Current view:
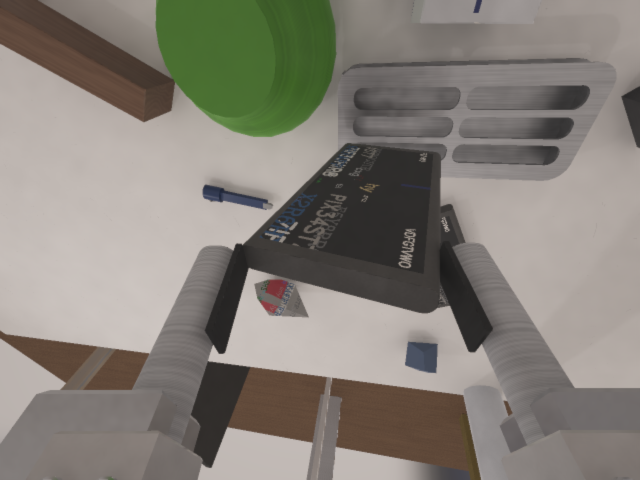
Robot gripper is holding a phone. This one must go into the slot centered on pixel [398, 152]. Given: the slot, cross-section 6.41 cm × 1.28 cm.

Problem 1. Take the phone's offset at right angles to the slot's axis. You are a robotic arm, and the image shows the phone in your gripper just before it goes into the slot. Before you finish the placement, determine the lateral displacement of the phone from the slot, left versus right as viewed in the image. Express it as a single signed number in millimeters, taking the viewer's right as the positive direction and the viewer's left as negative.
-6 mm

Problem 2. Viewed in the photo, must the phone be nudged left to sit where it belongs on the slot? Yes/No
No

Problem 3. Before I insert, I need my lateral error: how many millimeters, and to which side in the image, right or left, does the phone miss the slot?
6 mm, left

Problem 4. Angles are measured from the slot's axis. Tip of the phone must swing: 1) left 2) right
1

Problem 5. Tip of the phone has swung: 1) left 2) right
2

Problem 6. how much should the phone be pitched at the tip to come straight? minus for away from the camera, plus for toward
+6°

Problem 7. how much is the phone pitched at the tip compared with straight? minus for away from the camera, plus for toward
-6°

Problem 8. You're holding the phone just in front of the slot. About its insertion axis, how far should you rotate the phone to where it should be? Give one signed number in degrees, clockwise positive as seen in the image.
-2°

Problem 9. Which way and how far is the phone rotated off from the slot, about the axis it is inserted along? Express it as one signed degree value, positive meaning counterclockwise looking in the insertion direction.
-2°

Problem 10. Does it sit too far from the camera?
No.
